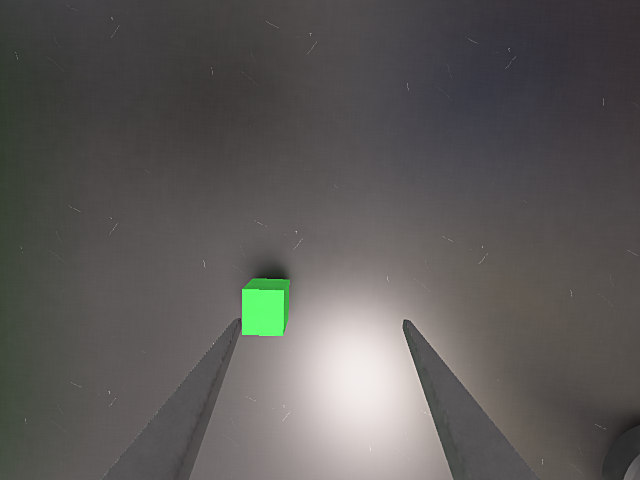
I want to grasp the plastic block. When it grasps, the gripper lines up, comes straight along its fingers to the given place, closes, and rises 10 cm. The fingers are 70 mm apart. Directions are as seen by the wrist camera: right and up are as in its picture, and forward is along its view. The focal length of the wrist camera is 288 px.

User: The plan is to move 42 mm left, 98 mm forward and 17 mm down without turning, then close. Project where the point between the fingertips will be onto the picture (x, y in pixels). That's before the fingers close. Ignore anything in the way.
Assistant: (266, 308)

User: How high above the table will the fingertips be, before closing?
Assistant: 21 mm

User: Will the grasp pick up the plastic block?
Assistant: Yes.
